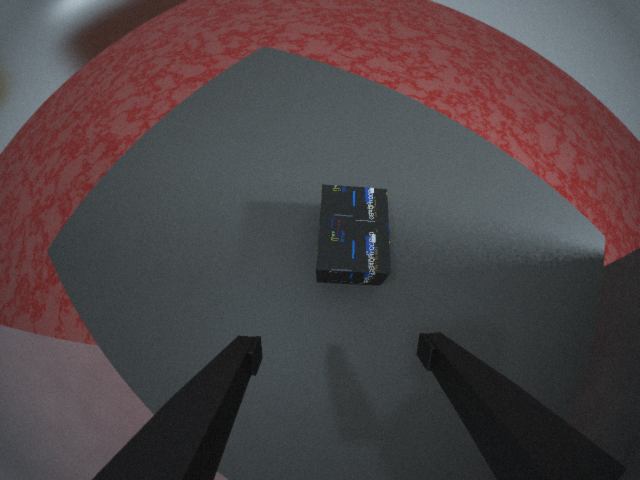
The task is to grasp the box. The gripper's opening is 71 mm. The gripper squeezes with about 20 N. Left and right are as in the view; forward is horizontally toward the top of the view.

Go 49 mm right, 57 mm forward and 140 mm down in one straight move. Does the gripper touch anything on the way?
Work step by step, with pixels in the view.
Path of the gripper's tip: (341, 348) to (378, 290)
Height above the table: 170 mm to 30 mm
Nothing is in the way.
Answer: No
